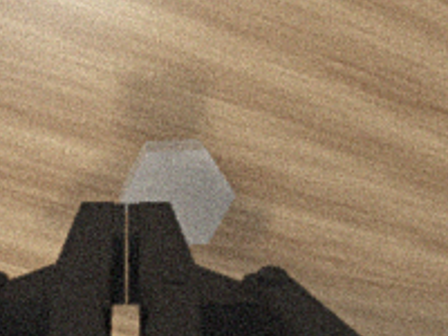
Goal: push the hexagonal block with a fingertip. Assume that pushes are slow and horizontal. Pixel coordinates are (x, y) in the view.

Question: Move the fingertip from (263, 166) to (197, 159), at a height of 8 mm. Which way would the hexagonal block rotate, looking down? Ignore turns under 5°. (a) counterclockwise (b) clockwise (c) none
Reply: a
